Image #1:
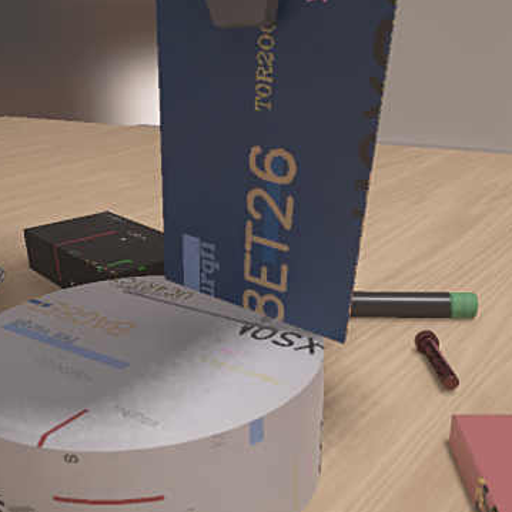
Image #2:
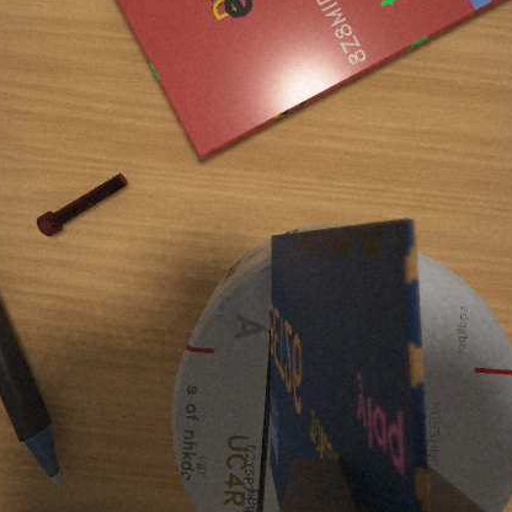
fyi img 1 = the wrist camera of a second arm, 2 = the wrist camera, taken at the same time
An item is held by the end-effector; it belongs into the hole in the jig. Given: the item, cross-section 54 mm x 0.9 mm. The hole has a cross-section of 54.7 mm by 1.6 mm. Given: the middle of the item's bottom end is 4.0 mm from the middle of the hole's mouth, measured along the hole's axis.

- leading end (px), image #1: [249, 309]
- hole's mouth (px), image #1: [194, 309]
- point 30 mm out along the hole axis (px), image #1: [188, 202]
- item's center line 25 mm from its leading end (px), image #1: [253, 221]
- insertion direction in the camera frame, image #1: [0.04, 0.91, 0.42]
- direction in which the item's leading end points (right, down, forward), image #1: [-0.02, 0.83, 0.56]
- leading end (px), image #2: [272, 344]
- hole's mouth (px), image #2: [267, 409]
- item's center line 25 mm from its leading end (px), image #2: [286, 373]
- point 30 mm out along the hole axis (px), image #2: [266, 492]
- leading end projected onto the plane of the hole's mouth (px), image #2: [272, 338]
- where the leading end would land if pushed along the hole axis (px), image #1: [249, 323]

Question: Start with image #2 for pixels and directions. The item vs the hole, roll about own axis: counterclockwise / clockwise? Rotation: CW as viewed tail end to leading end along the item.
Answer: counterclockwise

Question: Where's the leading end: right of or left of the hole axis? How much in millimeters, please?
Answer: 1.2 mm right

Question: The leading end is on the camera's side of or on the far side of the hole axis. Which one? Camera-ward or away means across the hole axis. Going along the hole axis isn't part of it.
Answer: camera's side

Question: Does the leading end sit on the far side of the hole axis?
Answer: no

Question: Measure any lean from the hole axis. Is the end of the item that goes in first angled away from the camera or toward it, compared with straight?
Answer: away

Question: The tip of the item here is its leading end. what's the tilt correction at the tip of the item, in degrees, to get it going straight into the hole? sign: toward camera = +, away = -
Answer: +8°

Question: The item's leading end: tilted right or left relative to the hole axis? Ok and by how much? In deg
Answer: 6° left
